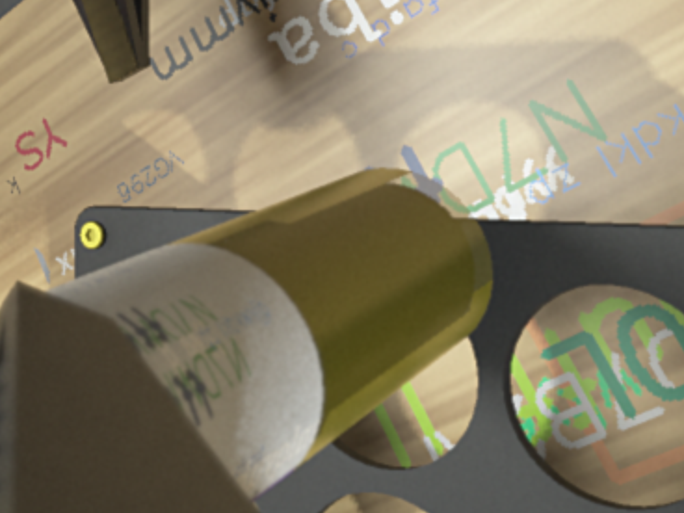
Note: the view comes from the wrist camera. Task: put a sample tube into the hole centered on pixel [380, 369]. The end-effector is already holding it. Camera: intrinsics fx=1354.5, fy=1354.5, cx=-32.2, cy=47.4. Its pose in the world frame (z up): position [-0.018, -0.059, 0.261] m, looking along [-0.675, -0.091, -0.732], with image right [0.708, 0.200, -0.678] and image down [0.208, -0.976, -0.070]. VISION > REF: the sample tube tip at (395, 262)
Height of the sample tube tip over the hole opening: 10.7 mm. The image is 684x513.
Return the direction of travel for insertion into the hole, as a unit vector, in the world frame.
[0.00, 0.00, -1.00]
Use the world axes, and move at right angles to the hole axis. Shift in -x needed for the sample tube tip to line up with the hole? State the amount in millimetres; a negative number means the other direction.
3
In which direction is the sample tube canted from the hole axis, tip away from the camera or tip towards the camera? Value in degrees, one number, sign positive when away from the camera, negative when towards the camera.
3
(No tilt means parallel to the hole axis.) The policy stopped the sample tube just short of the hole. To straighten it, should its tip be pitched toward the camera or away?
Its tip should be pitched toward the camera.
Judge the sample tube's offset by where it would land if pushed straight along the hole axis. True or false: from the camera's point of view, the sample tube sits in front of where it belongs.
True
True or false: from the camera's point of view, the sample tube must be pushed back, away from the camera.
True
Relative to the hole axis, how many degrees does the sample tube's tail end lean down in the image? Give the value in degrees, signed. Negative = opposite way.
9
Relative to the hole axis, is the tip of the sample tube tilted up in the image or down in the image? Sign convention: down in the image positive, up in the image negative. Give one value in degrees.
-9
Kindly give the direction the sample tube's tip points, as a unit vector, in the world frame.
[-0.12, 0.12, -0.99]
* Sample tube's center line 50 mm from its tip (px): (247, 344)
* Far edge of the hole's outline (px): (295, 381)
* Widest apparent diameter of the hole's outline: 206 px
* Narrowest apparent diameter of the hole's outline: 176 px
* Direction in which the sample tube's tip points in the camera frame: [0.61, -0.07, 0.79]
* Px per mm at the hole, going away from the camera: 5.8
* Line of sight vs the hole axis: 27°
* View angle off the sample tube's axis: 24°
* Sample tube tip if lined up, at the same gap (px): (349, 376)
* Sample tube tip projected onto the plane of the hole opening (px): (426, 259)
